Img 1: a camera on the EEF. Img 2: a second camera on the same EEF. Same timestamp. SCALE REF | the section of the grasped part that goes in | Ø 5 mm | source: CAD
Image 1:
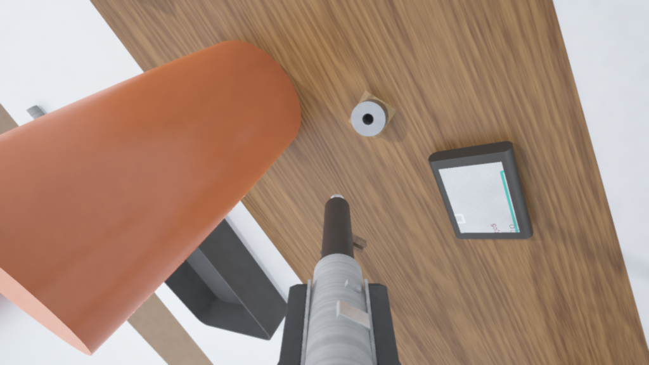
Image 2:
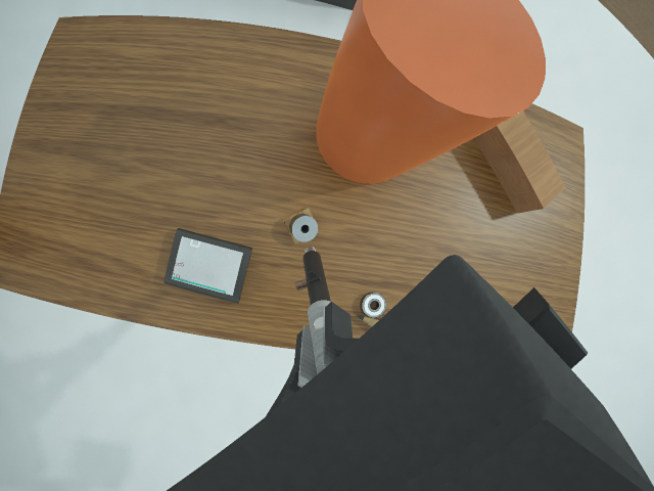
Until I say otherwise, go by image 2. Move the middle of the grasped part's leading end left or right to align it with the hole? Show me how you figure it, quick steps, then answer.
Tip at (310, 250), hole at (305, 229)
Gap along the axis ≈ 67.5 mm
Pushed straight in, it lands at (283, 221)
Its miss has a component of 21.5 px left
Scale that way ≈ 1.48 px/mm
Offset = 21.5 / 1.48 = 14.5 mm
Final answer: right
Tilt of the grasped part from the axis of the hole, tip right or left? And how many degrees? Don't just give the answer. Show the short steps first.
Tip at (310, 250)
30 mm back along its center line: (317, 288)
If it were straight, that would be at (329, 271)
The difference has a component of 11.1 px left
At about 2.36 px/mm, that's 11.1 / 2.36 = 4.7 mm
Its tail end leans asin(4.7 / 30) = 9° that way, so its tip points right
Final answer: right, 9 deg
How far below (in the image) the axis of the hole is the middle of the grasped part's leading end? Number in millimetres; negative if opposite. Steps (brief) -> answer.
Tip at (310, 250), hole at (305, 229)
Gap along the axis ≈ 67.5 mm
Pushed straight in, it lands at (283, 221)
Its miss has a component of 8.9 px up in the image
Scale that way ≈ 1.48 px/mm
Offset = 8.9 / 1.48 = 6.0 mm
Final answer: -6.0
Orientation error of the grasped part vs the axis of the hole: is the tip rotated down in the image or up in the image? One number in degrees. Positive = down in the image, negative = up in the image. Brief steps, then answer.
Tip at (310, 250)
30 mm back along its center line: (317, 288)
If it were straight, that would be at (329, 271)
The difference has a component of 17.4 px down in the image
At about 2.28 px/mm, that's 17.4 / 2.28 = 7.6 mm
Its tail end leans asin(7.6 / 30) = 15° that way, so its tip points up in the image
Final answer: -15
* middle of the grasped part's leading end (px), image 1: (337, 200)
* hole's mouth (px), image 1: (367, 119)
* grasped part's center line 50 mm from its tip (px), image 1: (337, 289)
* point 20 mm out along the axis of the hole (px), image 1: (358, 127)
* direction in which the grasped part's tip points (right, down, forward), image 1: [0.03, -0.34, 0.94]
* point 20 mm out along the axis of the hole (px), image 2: (313, 236)
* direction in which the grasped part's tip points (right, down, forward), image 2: [-0.14, -0.51, 0.85]
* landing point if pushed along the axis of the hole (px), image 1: (375, 148)
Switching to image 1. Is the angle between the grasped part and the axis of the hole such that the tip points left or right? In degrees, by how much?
left, 17 deg
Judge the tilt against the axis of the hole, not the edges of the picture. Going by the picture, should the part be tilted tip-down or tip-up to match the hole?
tip-up
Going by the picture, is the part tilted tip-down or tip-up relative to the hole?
tip-down
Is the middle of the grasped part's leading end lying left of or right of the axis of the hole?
right
